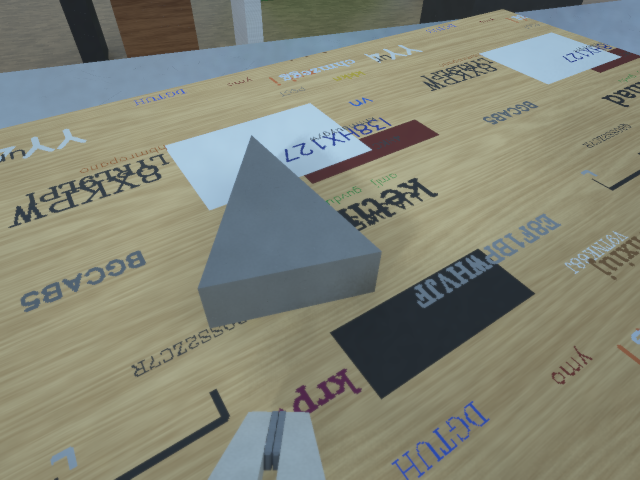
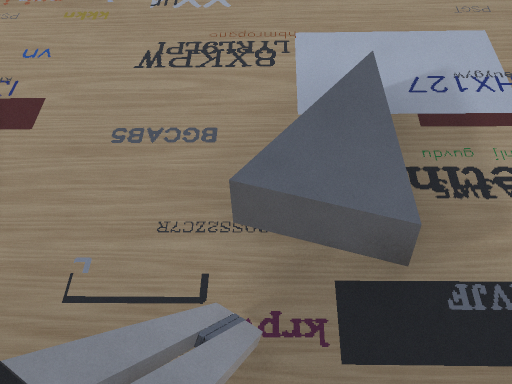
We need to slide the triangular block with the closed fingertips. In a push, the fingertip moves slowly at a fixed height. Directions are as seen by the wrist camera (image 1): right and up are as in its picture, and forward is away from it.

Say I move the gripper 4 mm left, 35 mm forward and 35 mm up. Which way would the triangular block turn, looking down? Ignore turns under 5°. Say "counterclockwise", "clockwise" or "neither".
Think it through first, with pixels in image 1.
The push goes from [279, 418] to [278, 285].
In image 1, it goes mostly up.
The center of mass is at [277, 234]. Projected to the push's height, it's at [278, 243].
The push's line passes through the center of mass.
Pushing up, through the center of mass, slides it with almost no turn.
Answer: neither
